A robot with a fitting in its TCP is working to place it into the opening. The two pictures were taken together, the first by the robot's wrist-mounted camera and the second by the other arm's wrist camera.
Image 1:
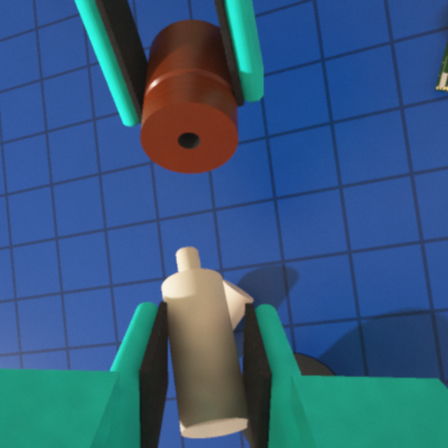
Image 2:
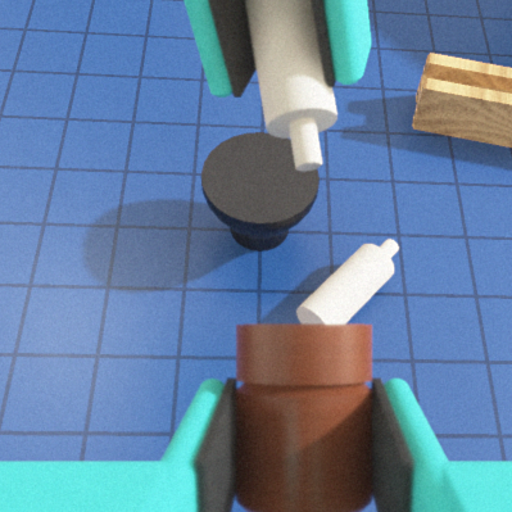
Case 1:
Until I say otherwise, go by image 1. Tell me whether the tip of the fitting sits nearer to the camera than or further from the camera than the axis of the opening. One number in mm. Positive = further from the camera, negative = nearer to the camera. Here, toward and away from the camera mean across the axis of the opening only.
3.7
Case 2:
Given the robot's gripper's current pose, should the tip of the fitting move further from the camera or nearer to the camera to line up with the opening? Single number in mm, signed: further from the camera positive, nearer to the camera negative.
-3.7
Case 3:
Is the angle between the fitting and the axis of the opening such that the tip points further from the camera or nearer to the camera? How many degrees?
0°
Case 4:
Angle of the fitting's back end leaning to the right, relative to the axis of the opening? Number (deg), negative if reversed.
10
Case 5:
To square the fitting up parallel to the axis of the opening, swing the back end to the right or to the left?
left
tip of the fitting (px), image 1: [187, 252]
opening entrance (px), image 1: [189, 140]
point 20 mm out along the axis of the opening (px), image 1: [185, 230]
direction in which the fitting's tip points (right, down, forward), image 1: [-0.14, -0.86, 0.49]
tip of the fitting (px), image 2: [309, 166]
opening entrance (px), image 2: [304, 324]
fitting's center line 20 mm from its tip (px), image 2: [285, 28]
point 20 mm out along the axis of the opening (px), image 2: [304, 173]
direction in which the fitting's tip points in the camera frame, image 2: [0.16, 0.98, -0.07]
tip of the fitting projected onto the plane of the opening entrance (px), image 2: [309, 325]
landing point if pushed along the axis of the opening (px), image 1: [190, 155]
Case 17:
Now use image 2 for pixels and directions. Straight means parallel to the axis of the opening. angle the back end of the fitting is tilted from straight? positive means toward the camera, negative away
-3°
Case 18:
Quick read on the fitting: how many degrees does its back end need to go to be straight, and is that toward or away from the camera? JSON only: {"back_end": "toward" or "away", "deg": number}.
{"back_end": "toward", "deg": 3}
